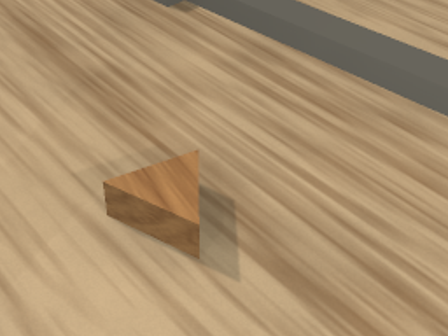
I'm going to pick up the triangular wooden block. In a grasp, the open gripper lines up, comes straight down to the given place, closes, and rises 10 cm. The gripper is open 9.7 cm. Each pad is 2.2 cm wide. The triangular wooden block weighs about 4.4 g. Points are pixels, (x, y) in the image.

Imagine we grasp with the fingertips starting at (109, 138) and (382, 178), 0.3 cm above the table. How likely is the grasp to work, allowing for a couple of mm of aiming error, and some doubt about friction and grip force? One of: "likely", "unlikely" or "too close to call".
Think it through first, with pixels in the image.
Way in: clear.
Between the pads: nothing. They close 0.3 cm to the side of it.
Answer: unlikely
